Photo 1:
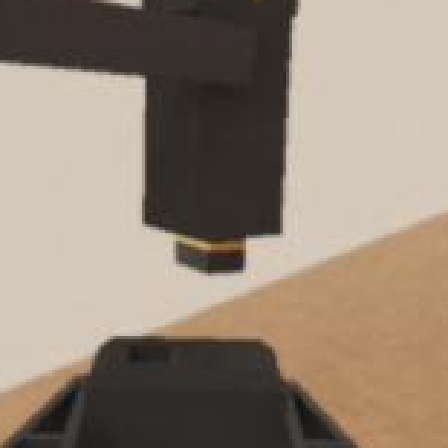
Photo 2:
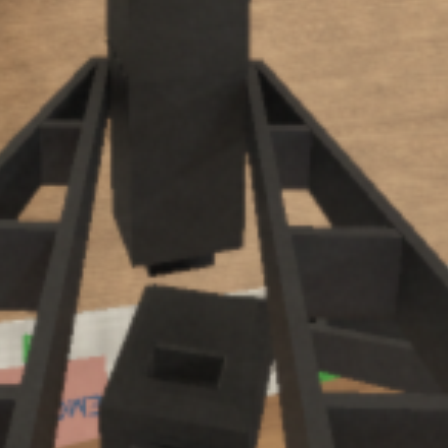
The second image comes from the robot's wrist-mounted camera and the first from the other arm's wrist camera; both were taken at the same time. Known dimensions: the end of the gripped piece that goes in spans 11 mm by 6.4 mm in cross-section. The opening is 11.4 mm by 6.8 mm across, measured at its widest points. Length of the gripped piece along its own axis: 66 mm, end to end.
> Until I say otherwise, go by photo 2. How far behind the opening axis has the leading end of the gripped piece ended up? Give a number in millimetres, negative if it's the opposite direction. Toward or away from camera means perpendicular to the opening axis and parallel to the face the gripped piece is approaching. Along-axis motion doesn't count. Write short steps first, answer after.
Photo 2: leading end at x=176, y=260, opening at x=184, y=364
Photo 1: leading end at x=208, y=268, opening at x=149, y=351
Let g be the gap along the axis, d the offset away from photo 2's camera, and s the offset to the right in photo 2
s ≈ -1.3 mm
In photo 2 it looks 15.7 mm out along the axis: 0.74 g + 0.68 d = 15.7
In photo 1 it looks 9.0 mm across the axis (right is positive): 0.98 d + 0.18 s = 9.0
Solving: g = 12.6 mm, d = 9.4 mm
So: 9.4
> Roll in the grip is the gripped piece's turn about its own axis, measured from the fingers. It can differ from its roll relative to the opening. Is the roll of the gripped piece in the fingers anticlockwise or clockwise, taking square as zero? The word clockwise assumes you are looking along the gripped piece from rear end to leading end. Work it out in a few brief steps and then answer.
Across its leading end, its midline runs from x=144, y=266 to x=207, y=255
Square in the fingers, that would run from x=144, y=260 to x=208, y=260
So it's rolled about 16° anticlockwise
So: Anticlockwise
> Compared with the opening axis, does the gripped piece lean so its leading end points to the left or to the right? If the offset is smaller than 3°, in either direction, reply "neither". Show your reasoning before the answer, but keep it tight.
Leading end at x=176, y=260
30 mm back along its center line: x=175, y=96
If it were straight, that would be at x=175, y=96
The difference has a component of 0.0 px to the right
At about 6.62 px/mm, that's 0.0 / 6.62 = 0.0 mm
Its rear end leans asin(0.0 / 30) = 0° that way
So: neither
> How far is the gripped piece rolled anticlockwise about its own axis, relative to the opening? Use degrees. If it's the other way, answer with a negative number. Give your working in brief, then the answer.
Across its leading end, its midline runs from x=144, y=266 to x=207, y=255
Matched to the opening, that would run from x=145, y=256 to x=208, y=265
So it's rolled about 28° anticlockwise
So: 28
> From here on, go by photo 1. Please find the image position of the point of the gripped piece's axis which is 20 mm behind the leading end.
x=213, y=137
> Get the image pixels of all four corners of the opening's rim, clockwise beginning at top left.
x=129, y=341, x=172, y=342, x=170, y=361, x=124, y=360
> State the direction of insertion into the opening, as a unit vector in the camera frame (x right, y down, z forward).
[-0.03, 0.97, 0.22]
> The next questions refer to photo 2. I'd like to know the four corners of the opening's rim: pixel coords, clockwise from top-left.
x=154, y=344, x=224, y=355, x=216, y=386, x=144, y=374
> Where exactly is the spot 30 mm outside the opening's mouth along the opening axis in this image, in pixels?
x=184, y=203
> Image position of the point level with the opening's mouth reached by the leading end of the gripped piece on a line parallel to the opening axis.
x=176, y=323
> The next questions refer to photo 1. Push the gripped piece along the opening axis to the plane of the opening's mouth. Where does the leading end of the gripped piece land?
x=206, y=347
